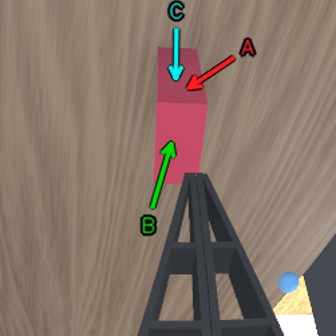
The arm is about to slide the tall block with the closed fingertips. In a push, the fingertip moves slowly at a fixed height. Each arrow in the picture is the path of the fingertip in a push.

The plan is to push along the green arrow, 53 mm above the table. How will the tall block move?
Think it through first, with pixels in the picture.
The push goes from (152, 206) to (171, 143).
In the picture, it goes mostly up.
The center of mass is at (176, 111). Projected to the push's height, it's at (177, 124).
The push's line passes through the center of mass.
Pushing up, through the center of mass, slides it with almost no turn.
Answer: It slides along with almost no turn.
